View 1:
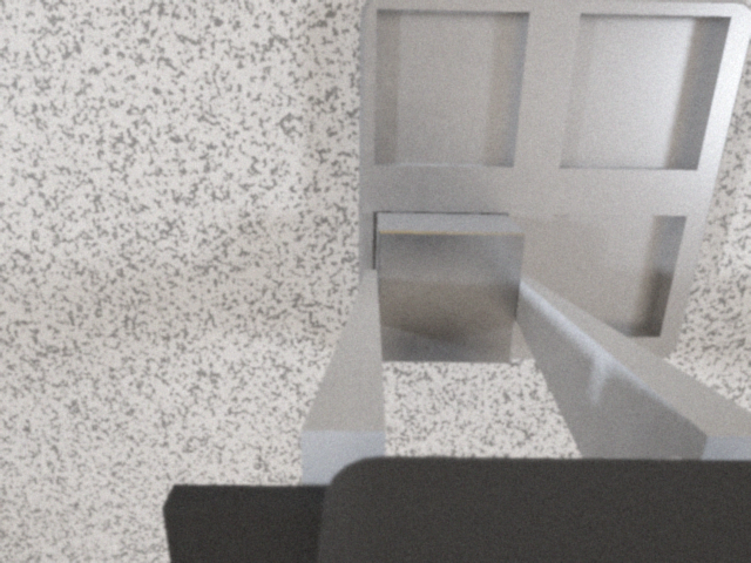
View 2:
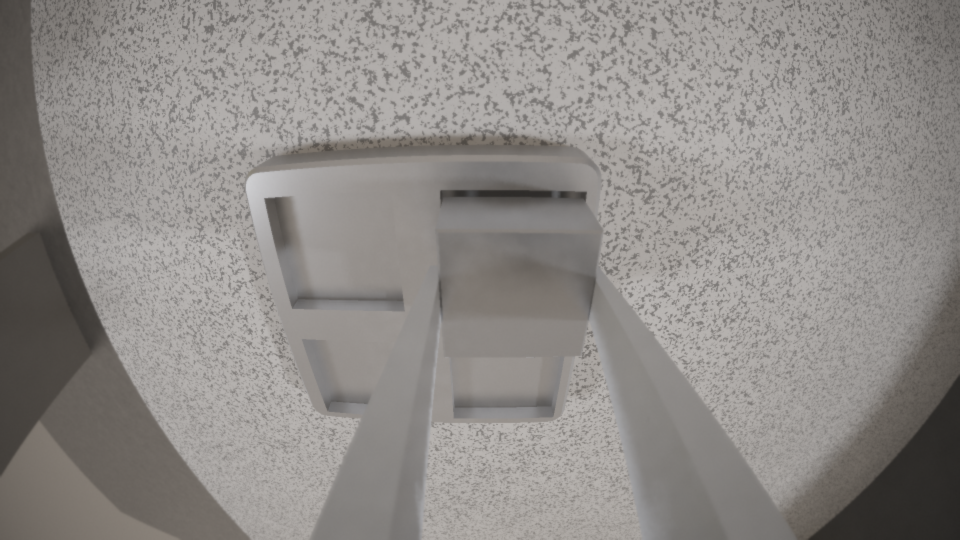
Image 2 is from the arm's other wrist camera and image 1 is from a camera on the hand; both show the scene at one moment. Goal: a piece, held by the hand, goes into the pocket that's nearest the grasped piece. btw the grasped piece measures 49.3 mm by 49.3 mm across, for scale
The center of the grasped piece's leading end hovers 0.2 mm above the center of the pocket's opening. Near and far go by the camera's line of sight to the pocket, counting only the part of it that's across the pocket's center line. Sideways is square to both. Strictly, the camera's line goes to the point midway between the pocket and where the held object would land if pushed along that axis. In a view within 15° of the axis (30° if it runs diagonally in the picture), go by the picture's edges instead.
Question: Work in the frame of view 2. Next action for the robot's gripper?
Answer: It's lined up and straight, so guide it straight in.
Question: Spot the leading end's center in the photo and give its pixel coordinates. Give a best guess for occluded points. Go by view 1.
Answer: (437, 274)
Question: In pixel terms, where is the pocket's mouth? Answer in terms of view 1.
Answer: (437, 276)
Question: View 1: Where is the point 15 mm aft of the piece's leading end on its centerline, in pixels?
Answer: (442, 287)
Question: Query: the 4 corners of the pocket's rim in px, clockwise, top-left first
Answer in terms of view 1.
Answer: (373, 211), (508, 213), (495, 335), (371, 334)
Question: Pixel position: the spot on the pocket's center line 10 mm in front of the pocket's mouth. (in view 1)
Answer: (440, 284)
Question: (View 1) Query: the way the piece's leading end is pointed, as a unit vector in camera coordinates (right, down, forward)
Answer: [-0.01, -0.34, 0.94]
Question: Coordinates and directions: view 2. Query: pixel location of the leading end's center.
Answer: (511, 258)
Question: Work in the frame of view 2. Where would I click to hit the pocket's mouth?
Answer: (512, 255)
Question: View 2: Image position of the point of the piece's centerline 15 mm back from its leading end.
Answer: (514, 279)
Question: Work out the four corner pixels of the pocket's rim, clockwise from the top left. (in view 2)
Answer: (439, 190), (587, 191), (571, 311), (446, 311)
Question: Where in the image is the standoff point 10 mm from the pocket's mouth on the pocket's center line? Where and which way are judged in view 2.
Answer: (514, 269)
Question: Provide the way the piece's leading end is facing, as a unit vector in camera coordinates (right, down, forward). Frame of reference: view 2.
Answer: [0.00, -0.50, 0.86]
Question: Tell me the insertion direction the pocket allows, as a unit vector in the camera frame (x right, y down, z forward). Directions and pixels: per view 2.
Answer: [0.00, -0.50, 0.86]
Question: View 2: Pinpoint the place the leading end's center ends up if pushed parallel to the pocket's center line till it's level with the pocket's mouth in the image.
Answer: (511, 257)
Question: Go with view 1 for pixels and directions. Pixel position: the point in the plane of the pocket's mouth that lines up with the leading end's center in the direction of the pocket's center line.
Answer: (437, 273)
